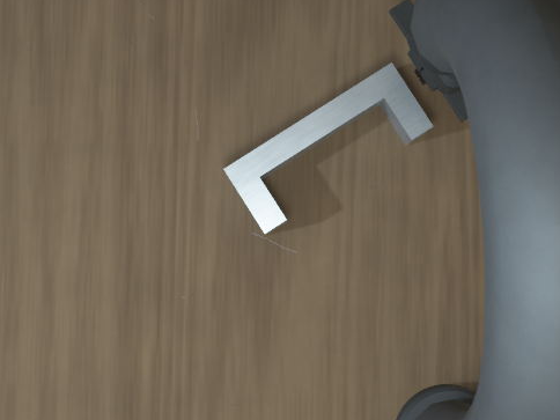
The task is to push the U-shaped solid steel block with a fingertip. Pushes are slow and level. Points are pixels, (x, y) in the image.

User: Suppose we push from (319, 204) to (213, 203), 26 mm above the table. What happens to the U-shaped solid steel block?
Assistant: It slides, and turns clockwise by about 20° (seen from above).

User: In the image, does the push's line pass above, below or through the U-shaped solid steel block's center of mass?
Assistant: Below it

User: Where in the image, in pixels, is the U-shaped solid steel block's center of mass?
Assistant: (320, 140)

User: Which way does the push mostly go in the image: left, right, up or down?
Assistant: left
